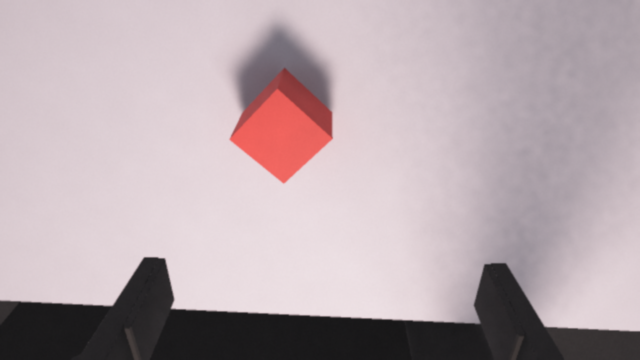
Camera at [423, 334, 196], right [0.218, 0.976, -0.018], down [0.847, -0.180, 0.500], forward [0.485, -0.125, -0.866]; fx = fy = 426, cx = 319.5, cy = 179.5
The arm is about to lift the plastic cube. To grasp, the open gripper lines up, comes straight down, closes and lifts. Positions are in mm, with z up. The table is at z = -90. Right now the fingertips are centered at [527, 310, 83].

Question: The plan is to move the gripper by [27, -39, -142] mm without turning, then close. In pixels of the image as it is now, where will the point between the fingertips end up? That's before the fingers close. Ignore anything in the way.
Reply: [279, 172]

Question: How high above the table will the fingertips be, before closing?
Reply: 30 mm

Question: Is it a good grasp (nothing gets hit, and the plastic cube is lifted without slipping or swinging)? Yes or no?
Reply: No
